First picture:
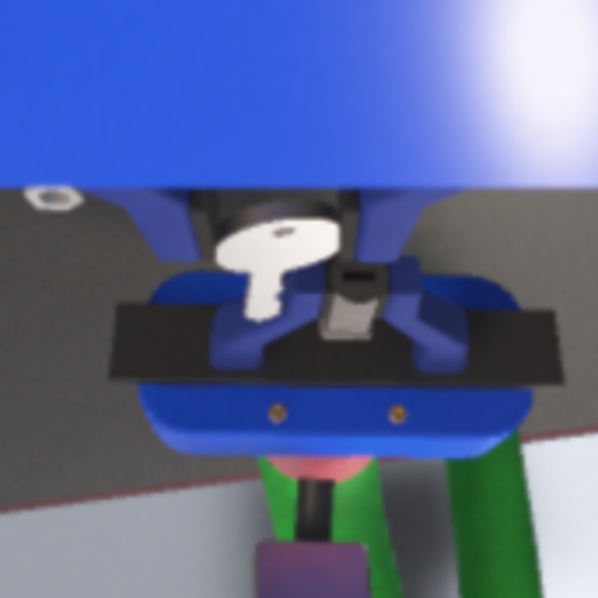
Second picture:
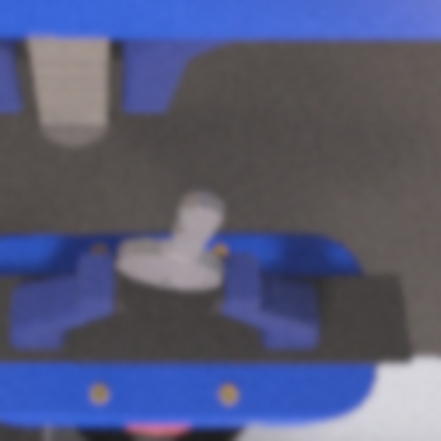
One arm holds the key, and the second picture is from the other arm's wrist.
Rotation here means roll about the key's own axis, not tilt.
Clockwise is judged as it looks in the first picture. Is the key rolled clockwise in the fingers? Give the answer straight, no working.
no
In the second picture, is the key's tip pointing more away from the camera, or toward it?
toward
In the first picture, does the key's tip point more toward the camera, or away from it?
away
